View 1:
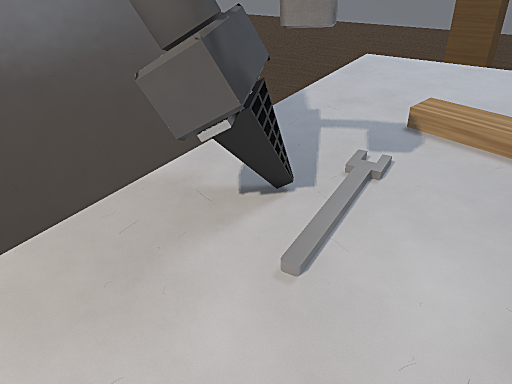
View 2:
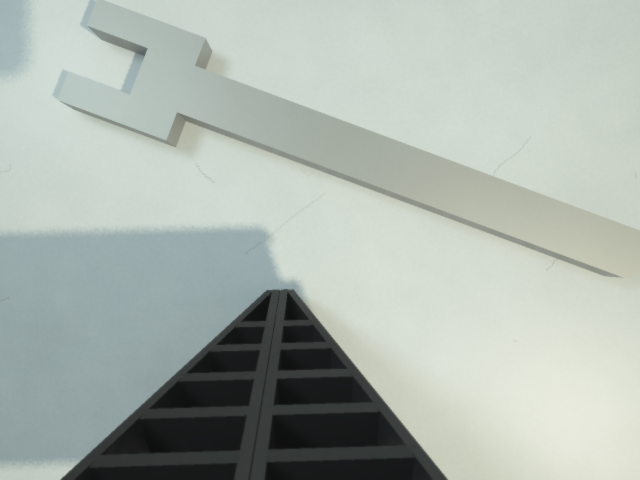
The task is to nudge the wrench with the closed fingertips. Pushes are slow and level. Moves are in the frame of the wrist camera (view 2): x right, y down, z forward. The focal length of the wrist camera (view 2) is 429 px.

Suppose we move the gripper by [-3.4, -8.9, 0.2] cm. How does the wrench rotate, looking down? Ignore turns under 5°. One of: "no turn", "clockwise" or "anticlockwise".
clockwise
